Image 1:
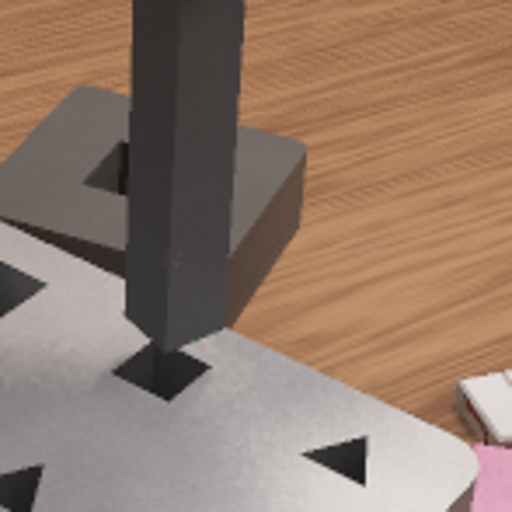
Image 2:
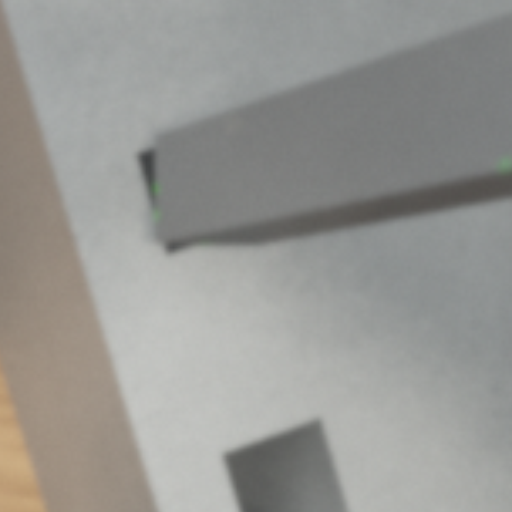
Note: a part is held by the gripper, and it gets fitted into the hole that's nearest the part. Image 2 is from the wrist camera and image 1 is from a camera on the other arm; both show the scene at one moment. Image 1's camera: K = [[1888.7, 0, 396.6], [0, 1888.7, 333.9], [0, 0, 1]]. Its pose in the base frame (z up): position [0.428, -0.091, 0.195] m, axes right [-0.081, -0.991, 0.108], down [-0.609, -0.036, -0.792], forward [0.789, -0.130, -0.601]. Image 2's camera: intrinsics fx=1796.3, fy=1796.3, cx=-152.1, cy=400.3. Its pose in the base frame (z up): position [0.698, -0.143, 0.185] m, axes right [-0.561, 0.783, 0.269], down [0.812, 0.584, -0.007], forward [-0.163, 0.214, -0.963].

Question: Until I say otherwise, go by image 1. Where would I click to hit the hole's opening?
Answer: [161, 369]
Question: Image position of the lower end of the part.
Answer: [174, 323]
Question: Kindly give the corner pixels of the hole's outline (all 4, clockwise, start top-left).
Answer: [110, 372], [154, 338], [212, 366], [169, 402]
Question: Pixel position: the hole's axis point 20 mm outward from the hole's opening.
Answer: [166, 251]
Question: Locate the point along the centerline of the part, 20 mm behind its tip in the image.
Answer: [179, 202]
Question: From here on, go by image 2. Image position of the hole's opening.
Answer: [197, 189]
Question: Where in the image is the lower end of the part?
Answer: [204, 191]
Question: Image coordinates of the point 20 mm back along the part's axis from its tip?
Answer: [318, 161]
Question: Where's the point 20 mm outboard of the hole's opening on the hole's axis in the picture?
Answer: [305, 160]
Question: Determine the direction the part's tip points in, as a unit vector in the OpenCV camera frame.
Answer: [-0.27, 0.01, 0.96]
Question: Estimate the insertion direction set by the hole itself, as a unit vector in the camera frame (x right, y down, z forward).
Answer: [-0.27, 0.01, 0.96]
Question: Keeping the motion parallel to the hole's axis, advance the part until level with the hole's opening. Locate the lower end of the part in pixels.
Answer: [173, 199]
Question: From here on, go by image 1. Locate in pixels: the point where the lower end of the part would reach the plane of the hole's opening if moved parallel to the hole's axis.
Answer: [172, 359]
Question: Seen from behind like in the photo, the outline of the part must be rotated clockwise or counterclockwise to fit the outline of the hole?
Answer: counterclockwise
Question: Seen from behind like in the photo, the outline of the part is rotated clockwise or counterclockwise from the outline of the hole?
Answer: clockwise
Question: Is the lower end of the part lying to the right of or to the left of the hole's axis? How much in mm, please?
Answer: right, 1.4 mm
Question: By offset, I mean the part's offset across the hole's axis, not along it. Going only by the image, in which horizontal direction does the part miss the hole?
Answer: Rightward
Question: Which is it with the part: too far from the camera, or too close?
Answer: Too far from the camera, 2.3 mm.
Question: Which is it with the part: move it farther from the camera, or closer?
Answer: Move it closer to the camera, 2.3 mm.
